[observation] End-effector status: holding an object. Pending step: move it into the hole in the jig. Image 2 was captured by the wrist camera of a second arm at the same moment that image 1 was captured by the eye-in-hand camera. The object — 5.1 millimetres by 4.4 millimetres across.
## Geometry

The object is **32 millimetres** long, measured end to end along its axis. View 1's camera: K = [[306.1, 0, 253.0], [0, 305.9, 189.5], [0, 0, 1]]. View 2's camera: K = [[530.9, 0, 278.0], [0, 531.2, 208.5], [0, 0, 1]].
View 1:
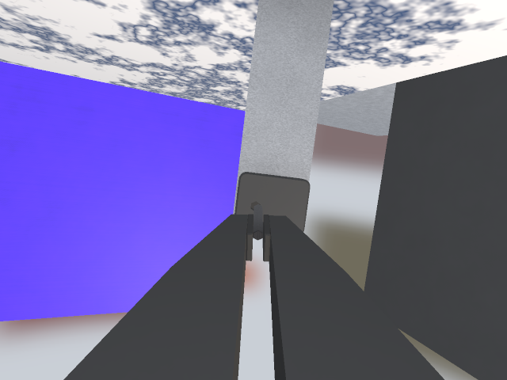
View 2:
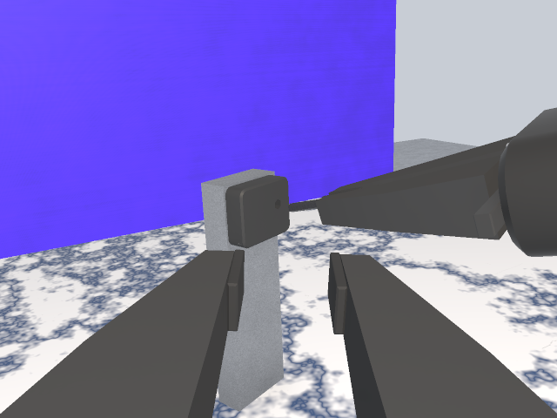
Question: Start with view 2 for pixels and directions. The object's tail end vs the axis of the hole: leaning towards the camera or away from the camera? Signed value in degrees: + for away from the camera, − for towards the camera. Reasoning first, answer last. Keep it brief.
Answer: Leading end at [290, 207]
10 mm back along its center line: [304, 205]
If it were straight, that would be at [304, 210]
The difference has a component of 0.8 px towards the camera
At about 1.05 px/mm, that's 0.8 / 1.05 = 0.8 mm
Its tail end leans asin(0.8 / 10) = 5° that way, so its leading end points away from the camera
=> -5

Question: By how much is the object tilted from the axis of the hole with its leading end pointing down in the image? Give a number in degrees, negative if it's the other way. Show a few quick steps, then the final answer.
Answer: Leading end at [290, 207]
10 mm back along its center line: [304, 205]
If it were straight, that would be at [304, 210]
The difference has a component of 4.4 px up in the image
At about 1.83 px/mm, that's 4.4 / 1.83 = 2.4 mm
Its tail end leans asin(2.4 / 10) = 14° that way, so its leading end points down in the image
=> 14

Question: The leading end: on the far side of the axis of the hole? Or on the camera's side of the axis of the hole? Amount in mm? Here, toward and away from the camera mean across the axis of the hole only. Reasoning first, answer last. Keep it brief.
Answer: Leading end at [290, 207], hole at [277, 204]
Gap along the axis ≈ 9.8 mm
Pushed straight in, it lands at [276, 205]
Its miss has a component of 0.9 px towards the camera
Scale that way ≈ 1.08 px/mm
Offset = 0.9 / 1.08 = 0.8 mm
=> Camera's side, 0.8 mm

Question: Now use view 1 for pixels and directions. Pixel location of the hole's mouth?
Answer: [255, 206]

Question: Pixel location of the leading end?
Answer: [258, 208]

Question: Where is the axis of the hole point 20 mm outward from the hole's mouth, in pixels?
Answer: [256, 211]

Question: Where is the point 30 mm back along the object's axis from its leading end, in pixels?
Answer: [258, 233]

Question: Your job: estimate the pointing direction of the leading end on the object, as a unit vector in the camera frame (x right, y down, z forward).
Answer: [0.02, -0.32, 0.95]

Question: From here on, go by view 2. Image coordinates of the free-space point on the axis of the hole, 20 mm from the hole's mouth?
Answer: [306, 209]

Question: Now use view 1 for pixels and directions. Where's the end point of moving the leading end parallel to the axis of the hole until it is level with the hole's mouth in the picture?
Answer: [257, 205]

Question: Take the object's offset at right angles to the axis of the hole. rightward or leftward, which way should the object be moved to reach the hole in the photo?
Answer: leftward

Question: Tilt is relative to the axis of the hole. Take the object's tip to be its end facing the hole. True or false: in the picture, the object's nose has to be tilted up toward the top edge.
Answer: False

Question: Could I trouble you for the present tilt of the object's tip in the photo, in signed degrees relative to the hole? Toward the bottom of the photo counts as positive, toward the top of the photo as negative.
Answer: -14°
